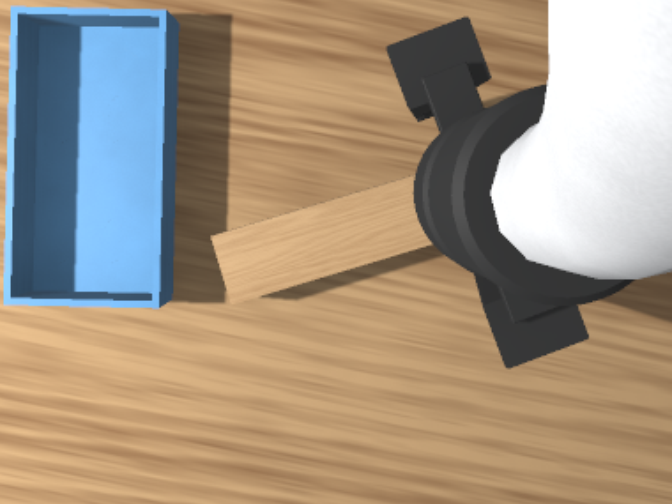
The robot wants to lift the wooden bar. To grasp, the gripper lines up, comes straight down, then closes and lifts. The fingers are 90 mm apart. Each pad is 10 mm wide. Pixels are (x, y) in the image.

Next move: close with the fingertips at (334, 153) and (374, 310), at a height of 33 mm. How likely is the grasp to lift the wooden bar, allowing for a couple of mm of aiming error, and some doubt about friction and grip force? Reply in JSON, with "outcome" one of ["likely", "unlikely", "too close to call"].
{"outcome": "unlikely"}
